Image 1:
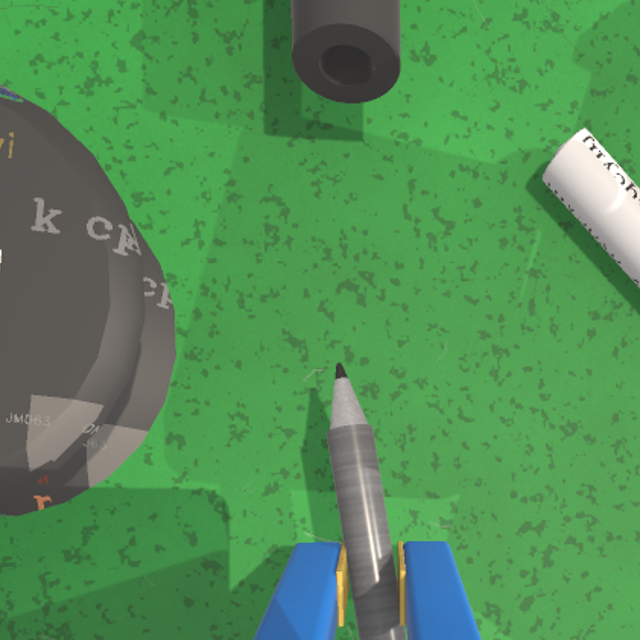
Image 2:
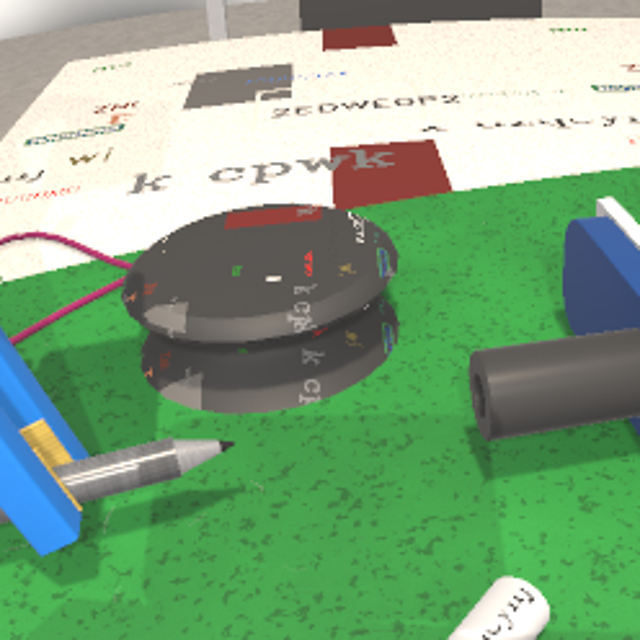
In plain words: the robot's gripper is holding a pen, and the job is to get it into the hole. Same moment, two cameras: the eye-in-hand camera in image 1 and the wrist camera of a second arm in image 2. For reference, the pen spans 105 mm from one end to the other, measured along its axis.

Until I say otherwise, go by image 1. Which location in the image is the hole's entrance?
[346, 66]
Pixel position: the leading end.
[338, 363]
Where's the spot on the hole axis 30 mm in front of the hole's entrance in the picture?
[348, 210]
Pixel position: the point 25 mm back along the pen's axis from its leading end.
[357, 478]
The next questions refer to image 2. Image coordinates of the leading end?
[234, 442]
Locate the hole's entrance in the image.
[479, 396]
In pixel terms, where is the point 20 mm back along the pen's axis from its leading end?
[155, 462]
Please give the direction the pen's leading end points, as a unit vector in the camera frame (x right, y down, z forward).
[0.91, -0.24, 0.33]
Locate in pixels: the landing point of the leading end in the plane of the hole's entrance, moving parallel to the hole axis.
[477, 404]
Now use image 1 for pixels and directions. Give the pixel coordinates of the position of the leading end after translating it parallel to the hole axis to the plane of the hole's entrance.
[335, 80]
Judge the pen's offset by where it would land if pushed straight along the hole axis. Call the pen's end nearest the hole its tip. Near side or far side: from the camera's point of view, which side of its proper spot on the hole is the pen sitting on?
Far side
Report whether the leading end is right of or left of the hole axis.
Left
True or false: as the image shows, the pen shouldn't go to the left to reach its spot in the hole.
True
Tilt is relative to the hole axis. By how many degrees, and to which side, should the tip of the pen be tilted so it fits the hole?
8° to the right
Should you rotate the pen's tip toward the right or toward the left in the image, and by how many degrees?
Toward the right, 8°
